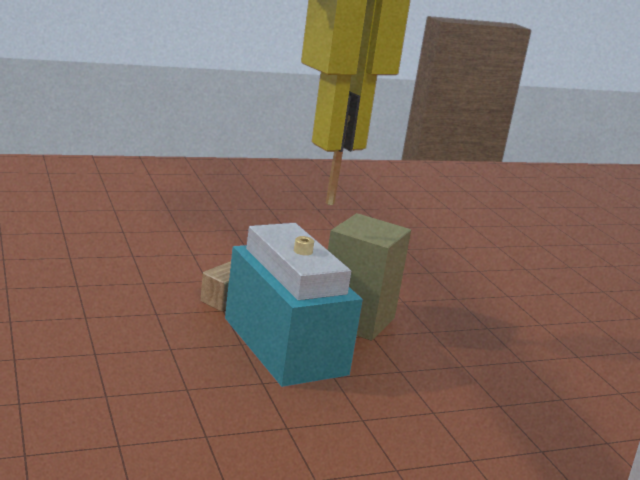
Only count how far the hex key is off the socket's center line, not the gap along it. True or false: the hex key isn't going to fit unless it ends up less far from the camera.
True
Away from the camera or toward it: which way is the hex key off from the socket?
away
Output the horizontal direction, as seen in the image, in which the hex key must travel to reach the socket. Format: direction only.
left
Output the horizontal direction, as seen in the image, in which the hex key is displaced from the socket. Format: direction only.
right
